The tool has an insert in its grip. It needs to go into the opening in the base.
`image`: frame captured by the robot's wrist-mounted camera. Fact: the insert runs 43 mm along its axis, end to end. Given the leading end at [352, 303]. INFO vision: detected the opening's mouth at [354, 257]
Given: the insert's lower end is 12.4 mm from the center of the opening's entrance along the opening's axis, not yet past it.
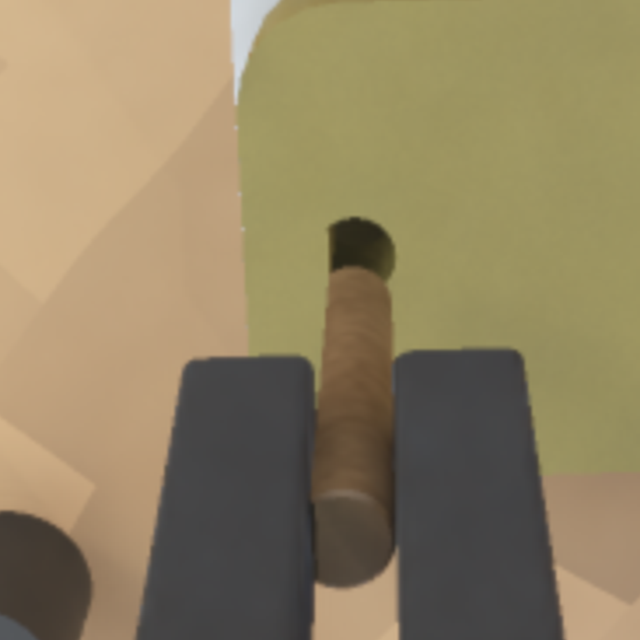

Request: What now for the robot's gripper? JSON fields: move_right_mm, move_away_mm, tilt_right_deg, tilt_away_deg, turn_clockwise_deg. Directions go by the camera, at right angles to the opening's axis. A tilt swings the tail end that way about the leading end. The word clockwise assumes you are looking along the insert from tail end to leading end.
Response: {"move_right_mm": 0.0, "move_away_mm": 0.0, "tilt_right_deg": 0, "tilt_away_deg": 0, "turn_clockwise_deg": 0}
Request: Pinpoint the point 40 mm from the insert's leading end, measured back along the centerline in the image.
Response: [343, 520]
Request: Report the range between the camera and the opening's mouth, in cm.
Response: 16.5 cm
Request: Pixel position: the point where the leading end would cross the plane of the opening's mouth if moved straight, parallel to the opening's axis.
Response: [354, 257]
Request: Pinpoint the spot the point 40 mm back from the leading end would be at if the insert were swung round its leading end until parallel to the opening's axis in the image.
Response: [343, 520]
